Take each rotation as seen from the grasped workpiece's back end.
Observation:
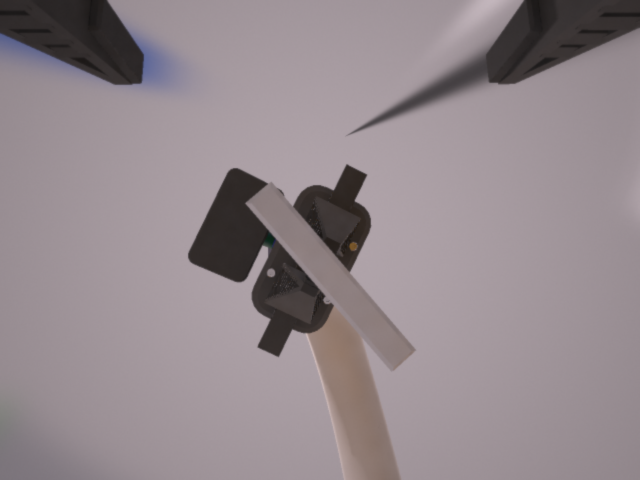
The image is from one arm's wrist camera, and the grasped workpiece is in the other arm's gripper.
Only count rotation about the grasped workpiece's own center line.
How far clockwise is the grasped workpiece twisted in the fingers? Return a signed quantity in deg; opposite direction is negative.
-23.2
